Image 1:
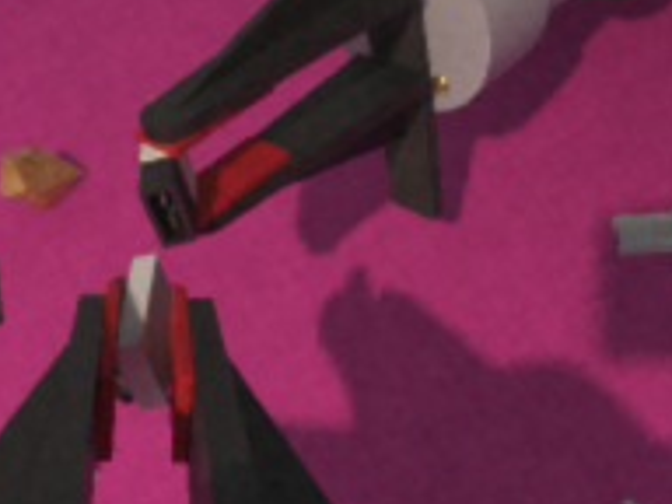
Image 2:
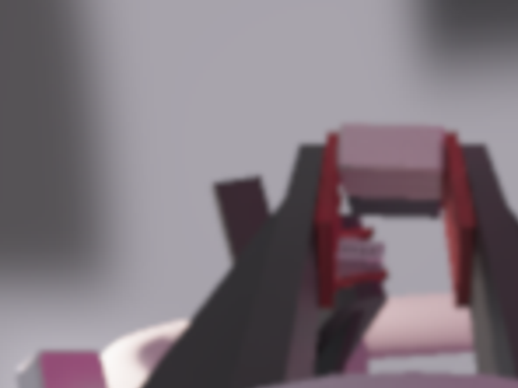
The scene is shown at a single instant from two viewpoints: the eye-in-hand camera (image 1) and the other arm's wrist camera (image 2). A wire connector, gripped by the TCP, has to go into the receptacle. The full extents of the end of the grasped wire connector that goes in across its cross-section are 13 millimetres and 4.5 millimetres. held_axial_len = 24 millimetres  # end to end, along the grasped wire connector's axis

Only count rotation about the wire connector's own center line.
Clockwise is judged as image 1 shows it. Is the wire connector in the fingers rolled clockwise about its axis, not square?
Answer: No
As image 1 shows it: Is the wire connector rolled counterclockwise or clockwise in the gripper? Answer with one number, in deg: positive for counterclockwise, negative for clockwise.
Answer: 21
